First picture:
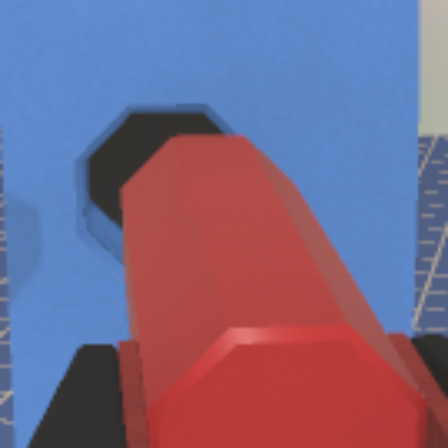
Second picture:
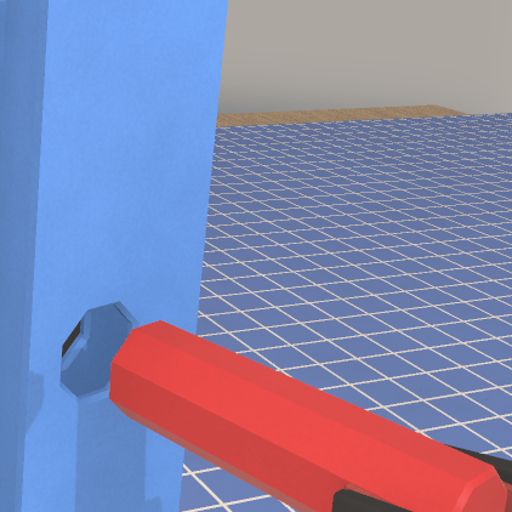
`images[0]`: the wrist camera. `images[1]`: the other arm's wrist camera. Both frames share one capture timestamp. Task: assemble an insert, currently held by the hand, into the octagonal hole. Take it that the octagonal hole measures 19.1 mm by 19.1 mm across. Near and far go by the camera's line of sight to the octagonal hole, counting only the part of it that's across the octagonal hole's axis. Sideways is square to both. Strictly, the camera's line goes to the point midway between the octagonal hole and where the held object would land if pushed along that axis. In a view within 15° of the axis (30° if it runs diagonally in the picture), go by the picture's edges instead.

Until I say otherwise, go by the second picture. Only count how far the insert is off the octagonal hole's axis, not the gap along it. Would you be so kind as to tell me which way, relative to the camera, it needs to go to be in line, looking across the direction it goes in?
Toward the camera

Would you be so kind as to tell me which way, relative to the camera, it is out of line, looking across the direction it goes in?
Away from the camera

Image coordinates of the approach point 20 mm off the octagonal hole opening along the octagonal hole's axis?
(172, 392)

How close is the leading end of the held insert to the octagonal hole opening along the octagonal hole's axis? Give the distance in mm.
7.5 mm

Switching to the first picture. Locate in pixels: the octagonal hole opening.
(168, 196)

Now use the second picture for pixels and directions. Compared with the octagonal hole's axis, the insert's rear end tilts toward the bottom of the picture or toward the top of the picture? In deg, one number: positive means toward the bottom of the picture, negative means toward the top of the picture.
-1

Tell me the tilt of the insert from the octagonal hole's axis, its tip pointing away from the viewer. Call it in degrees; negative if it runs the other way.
-1

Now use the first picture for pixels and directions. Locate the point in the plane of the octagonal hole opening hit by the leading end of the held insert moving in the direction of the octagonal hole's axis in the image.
(205, 203)

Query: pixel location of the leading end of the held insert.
(208, 219)

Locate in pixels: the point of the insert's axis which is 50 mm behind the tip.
(258, 371)

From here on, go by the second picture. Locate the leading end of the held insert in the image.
(140, 366)

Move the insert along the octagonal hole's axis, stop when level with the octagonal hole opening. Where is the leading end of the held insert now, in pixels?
(115, 353)

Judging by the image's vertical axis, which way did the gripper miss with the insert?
Up

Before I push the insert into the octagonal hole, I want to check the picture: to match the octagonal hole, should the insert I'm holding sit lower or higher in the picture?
lower

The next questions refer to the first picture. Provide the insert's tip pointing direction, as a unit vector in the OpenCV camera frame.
[0.04, -0.29, 0.96]

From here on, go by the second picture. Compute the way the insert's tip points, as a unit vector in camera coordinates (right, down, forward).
[-0.63, -0.21, 0.75]

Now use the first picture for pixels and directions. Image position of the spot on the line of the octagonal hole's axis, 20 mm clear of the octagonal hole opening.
(173, 242)

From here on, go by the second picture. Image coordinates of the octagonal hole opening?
(100, 353)
